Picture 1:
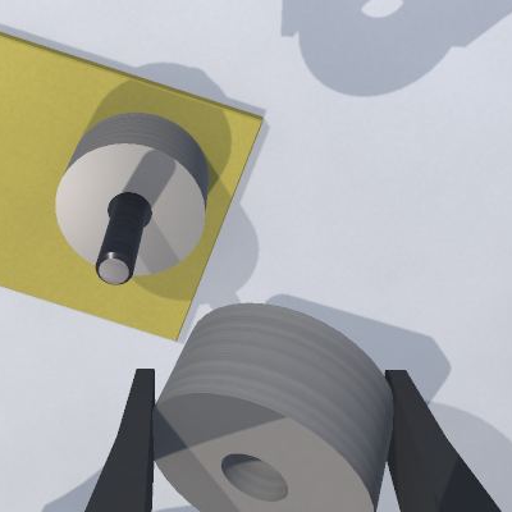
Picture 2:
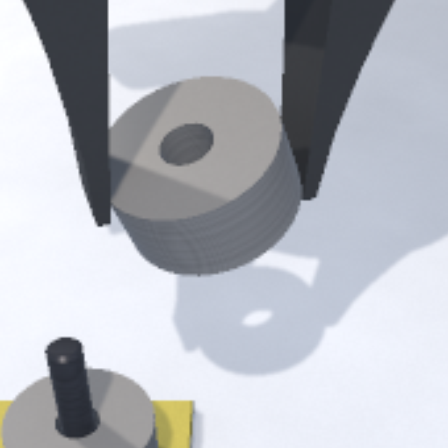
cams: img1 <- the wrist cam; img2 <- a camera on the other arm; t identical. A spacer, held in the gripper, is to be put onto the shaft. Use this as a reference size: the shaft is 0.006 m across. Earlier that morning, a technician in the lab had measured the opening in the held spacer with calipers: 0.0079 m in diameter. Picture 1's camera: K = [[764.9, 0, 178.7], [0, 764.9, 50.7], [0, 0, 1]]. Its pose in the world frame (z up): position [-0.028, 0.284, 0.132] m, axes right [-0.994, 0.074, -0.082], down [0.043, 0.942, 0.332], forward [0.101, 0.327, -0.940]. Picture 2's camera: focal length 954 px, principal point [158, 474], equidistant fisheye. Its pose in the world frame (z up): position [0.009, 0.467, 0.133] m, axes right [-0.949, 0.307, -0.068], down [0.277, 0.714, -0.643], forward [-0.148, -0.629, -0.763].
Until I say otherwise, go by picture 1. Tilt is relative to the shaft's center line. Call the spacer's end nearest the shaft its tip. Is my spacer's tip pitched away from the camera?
No.

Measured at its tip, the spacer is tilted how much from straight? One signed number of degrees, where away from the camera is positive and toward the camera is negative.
-13°
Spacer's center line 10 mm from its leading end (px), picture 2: [193, 159]
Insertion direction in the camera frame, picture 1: [0.08, -0.33, 0.94]
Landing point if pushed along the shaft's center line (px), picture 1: [280, 277]
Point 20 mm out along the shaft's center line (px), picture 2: [44, 245]
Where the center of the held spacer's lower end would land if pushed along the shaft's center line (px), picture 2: [217, 312]
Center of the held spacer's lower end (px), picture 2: [213, 203]
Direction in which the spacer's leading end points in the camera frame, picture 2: [0.33, 0.39, 0.86]
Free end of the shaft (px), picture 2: [63, 346]
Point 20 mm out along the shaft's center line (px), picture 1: [88, 364]
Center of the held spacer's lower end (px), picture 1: [287, 380]
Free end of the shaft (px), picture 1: [113, 271]

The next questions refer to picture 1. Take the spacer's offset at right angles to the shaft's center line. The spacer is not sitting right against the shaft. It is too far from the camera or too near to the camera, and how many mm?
Too near to the camera, by 2 mm.

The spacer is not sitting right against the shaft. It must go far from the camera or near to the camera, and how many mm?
Far from the camera, by 2 mm.

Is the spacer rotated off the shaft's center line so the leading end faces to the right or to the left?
Right

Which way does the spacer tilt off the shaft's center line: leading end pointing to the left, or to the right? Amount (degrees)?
Right, 18°

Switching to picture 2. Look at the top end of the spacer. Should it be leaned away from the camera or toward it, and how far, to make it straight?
Away from the camera, 14 degrees

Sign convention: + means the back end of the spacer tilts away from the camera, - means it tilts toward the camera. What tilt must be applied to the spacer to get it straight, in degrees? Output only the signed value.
+14
